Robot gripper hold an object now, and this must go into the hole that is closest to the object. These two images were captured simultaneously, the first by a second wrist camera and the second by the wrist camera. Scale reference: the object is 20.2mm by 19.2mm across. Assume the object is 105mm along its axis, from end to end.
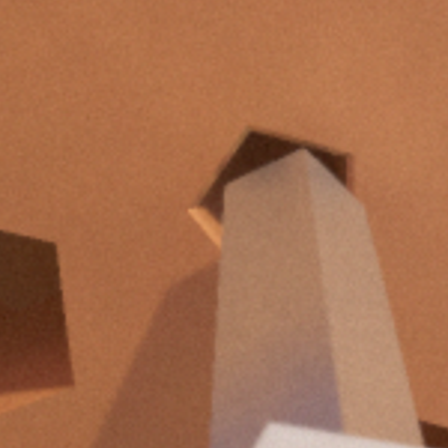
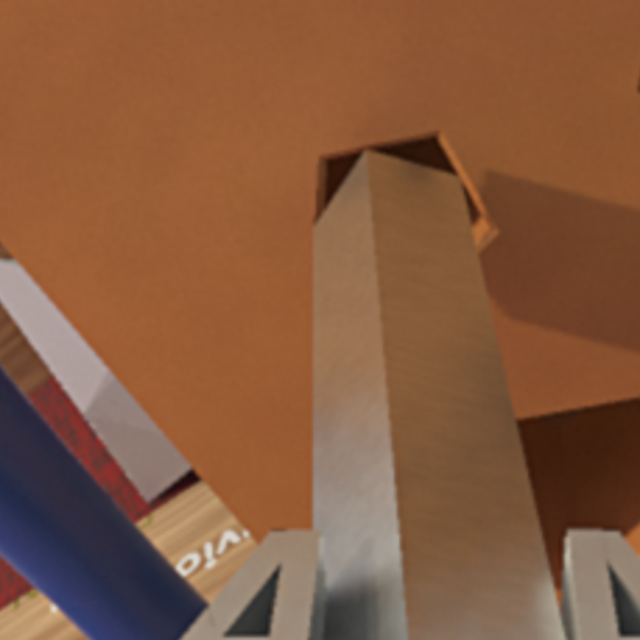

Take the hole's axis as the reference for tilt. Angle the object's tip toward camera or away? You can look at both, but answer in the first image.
away
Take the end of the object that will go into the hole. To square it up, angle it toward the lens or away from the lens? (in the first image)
Away from the lens
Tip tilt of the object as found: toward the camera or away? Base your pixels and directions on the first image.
As found, the tip is tilted 3° toward the camera.
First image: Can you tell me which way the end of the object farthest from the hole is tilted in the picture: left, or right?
Right
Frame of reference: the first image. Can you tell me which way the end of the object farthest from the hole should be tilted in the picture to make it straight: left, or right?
Left
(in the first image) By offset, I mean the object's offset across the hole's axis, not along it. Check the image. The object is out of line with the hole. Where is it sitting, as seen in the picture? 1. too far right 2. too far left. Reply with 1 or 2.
1
